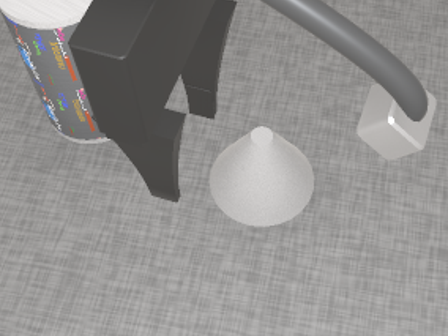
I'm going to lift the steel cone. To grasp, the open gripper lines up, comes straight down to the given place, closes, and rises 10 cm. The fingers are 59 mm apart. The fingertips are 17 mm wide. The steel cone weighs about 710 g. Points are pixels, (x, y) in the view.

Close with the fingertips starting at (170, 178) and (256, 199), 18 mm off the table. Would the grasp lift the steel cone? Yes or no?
No
